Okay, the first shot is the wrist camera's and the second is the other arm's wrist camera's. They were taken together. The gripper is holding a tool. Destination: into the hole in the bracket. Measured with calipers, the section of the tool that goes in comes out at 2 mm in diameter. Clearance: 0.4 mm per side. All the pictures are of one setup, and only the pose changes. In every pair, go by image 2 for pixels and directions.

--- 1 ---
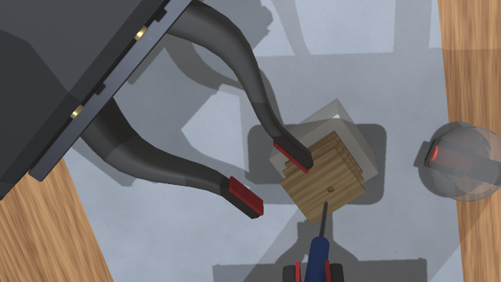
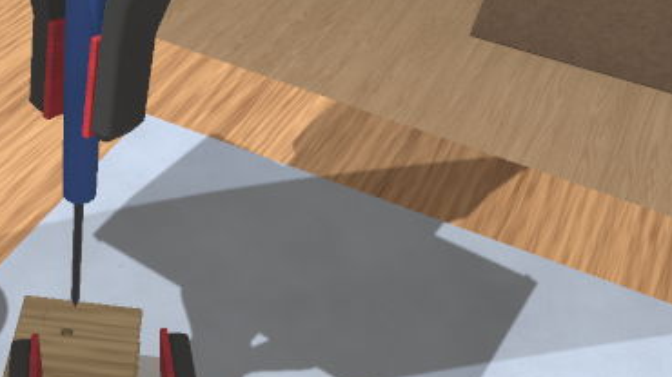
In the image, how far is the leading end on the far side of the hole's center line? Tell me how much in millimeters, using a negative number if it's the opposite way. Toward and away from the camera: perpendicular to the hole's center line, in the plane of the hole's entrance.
-0.4

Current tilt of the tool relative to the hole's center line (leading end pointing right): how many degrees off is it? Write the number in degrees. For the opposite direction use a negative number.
-2
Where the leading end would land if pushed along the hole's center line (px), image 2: (75, 332)

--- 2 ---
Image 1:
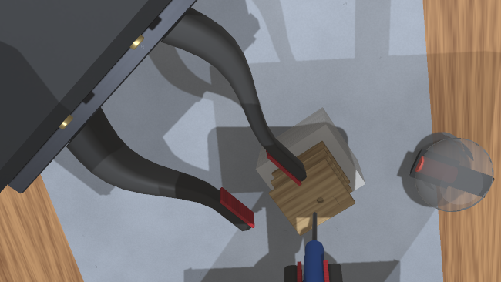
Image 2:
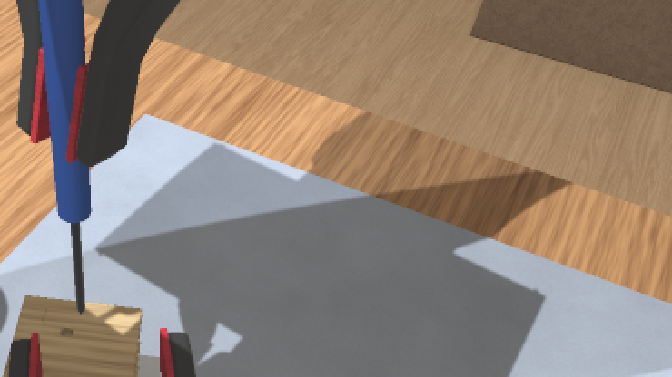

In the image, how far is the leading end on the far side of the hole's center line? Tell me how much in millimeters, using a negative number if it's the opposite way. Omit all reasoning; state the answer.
0.1

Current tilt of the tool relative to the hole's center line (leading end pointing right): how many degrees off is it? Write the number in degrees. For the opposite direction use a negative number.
2
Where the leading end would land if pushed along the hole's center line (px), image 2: (81, 330)

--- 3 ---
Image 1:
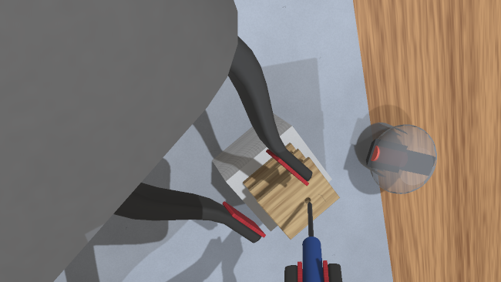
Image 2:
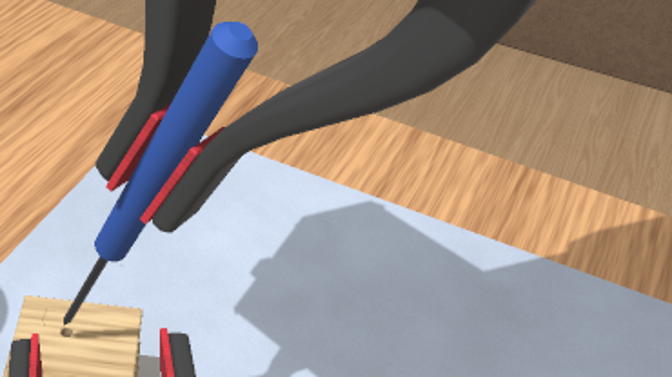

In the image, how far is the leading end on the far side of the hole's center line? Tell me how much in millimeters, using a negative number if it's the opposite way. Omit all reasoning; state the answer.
-2.6

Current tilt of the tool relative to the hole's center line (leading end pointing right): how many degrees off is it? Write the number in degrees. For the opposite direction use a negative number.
-15
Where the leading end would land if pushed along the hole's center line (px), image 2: (65, 340)

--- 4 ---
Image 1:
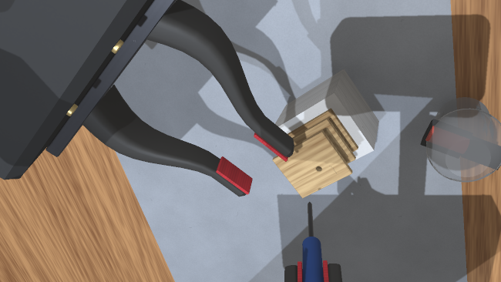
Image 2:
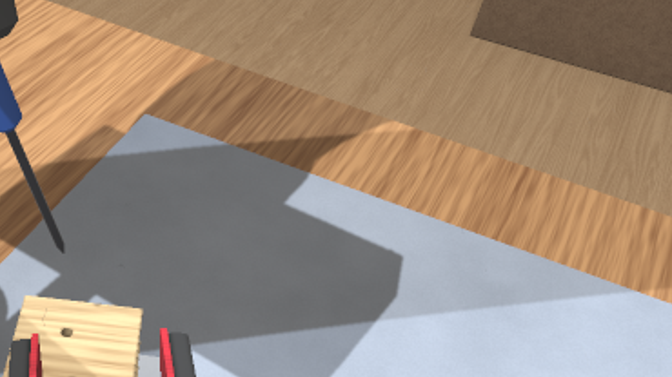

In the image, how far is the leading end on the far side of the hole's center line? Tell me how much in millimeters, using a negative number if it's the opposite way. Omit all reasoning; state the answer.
1.0

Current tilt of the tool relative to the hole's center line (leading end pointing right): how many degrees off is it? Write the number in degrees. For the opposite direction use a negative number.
16
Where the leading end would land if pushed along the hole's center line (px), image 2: (66, 328)
